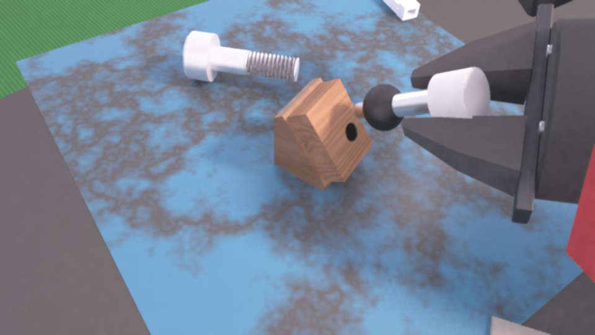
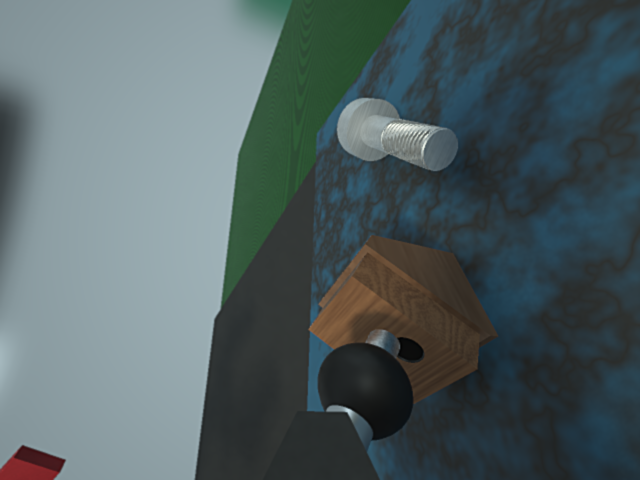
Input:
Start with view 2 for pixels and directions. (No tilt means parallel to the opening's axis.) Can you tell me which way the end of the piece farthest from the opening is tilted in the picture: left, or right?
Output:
Left

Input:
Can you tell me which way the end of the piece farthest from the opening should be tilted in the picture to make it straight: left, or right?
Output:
Right

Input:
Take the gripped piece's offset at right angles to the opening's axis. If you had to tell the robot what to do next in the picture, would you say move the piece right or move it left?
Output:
I'd say move it right.

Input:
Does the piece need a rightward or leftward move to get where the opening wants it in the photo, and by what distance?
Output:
Rightward, 7 mm

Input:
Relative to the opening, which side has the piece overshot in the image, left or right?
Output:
Left

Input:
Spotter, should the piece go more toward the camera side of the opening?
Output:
No

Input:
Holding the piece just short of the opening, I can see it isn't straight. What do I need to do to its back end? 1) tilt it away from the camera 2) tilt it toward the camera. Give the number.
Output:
2

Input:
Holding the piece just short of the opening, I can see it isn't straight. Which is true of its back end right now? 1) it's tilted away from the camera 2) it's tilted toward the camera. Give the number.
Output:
1

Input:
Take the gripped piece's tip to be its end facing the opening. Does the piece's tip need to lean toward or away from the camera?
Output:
It needs to lean away from the camera.
